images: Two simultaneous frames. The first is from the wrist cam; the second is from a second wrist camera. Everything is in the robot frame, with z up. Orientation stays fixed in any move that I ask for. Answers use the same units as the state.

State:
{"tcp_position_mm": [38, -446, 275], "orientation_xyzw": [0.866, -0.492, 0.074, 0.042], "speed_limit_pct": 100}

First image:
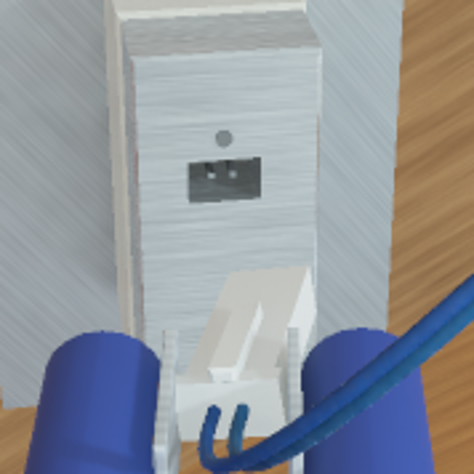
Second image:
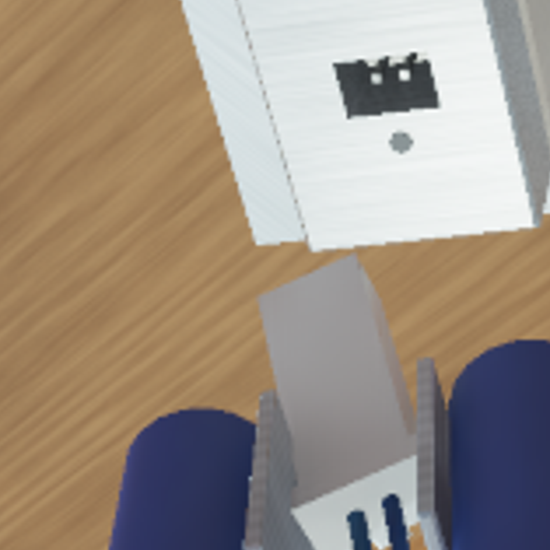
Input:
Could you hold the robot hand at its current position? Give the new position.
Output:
[38, -446, 275]
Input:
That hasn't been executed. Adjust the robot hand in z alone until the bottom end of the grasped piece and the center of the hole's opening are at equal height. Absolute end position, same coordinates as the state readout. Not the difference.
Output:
[38, -446, 247]
